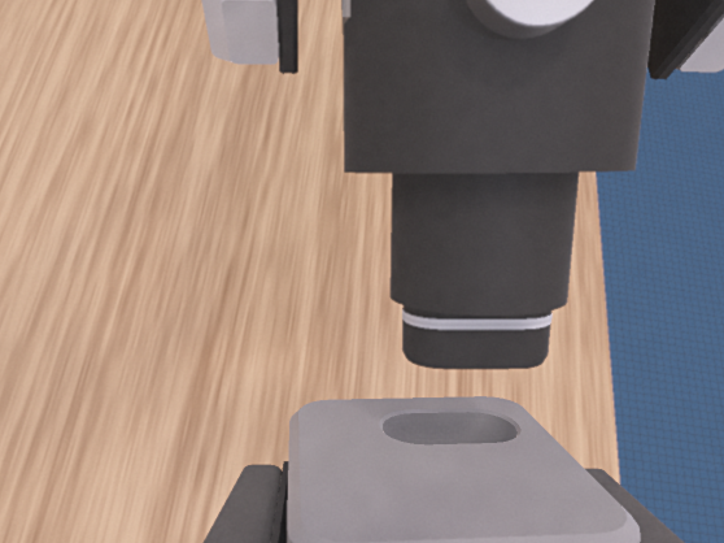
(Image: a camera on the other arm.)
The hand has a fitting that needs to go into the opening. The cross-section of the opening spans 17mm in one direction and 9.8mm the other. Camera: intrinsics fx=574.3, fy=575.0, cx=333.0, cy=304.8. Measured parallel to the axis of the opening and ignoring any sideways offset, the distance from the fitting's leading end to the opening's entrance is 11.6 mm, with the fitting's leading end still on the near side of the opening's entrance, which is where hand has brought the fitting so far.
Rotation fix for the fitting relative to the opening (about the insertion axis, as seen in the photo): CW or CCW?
CCW

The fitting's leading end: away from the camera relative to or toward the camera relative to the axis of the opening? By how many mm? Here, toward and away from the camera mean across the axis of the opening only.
Toward, 7.6 mm

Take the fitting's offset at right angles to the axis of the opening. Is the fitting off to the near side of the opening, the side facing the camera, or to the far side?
near

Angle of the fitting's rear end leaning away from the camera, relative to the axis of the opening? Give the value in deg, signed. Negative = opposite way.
-2

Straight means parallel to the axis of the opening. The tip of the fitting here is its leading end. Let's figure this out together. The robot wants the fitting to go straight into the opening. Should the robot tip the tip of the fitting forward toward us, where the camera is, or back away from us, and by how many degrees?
Forward toward us, 2 degrees.

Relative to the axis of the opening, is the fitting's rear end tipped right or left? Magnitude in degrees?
0°

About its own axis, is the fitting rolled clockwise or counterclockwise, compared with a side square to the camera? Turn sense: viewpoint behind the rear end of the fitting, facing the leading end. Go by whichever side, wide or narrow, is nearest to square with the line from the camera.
Counterclockwise
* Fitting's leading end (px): (473, 356)
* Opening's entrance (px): (449, 425)
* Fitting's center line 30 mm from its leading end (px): (488, 62)
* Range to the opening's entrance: 7.6 cm
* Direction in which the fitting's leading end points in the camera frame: [0.01, 0.97, 0.24]
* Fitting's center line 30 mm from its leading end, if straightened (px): (490, 64)
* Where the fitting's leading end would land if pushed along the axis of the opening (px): (467, 454)
